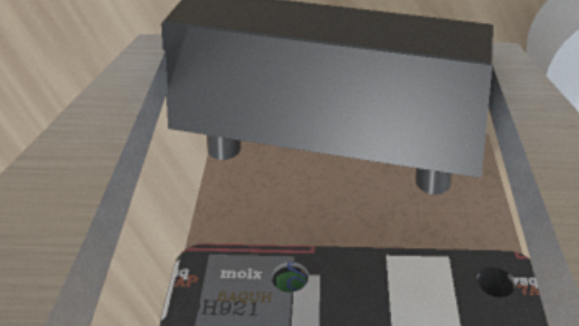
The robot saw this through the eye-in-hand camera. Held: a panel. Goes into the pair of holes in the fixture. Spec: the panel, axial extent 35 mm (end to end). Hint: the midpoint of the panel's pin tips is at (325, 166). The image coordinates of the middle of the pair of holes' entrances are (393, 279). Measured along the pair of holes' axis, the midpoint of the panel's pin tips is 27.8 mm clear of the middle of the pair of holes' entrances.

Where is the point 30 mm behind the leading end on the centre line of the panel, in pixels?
(327, 45)

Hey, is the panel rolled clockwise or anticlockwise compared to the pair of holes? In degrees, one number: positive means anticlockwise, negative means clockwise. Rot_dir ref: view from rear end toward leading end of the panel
-11.7

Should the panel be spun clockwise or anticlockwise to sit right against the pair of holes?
anticlockwise

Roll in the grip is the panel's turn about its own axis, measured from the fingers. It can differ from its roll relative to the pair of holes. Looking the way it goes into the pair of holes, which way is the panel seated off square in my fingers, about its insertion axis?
Clockwise

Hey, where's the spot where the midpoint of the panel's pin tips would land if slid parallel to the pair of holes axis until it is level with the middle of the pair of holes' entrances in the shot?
(323, 266)

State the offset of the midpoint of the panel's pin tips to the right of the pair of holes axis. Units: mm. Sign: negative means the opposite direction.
-16

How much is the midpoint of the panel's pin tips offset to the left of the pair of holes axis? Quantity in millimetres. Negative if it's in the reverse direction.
16

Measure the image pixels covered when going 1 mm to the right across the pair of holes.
4.5

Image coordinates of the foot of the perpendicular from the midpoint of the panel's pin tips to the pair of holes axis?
(399, 178)

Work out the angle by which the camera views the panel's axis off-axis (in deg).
50.4 degrees

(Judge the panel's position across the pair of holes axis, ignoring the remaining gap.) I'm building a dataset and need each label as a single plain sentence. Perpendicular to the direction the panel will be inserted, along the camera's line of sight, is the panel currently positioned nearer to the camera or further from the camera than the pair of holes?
It is positioned further from the camera.

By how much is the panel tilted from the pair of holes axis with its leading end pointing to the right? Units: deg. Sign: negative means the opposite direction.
0.4

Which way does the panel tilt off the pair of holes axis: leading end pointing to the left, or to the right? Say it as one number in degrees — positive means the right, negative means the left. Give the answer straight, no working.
0.4
